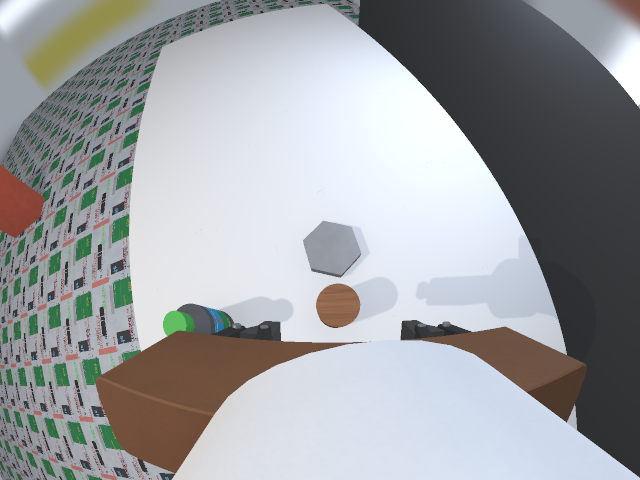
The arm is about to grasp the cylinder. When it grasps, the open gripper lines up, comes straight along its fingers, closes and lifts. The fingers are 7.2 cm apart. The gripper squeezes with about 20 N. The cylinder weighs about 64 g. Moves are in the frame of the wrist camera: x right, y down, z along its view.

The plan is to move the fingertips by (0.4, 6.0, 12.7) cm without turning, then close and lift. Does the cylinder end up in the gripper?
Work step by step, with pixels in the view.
Open fingertips: (302, 342) and (366, 341)
Their height above the table: 3.4 cm
Way in: clear.
Between the pads: nothing. They close 1.2 cm to the side of it.
Answer: No
